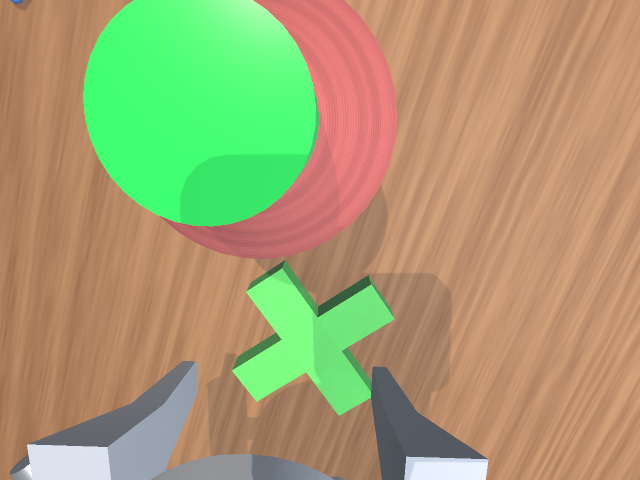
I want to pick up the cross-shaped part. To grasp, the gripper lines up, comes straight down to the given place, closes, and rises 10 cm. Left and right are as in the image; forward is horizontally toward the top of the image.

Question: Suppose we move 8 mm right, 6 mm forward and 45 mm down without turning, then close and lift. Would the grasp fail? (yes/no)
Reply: yes

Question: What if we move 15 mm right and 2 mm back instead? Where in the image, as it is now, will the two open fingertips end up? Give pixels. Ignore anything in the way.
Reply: (239, 381) and (413, 386)

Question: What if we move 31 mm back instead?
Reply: (202, 449) and (369, 454)
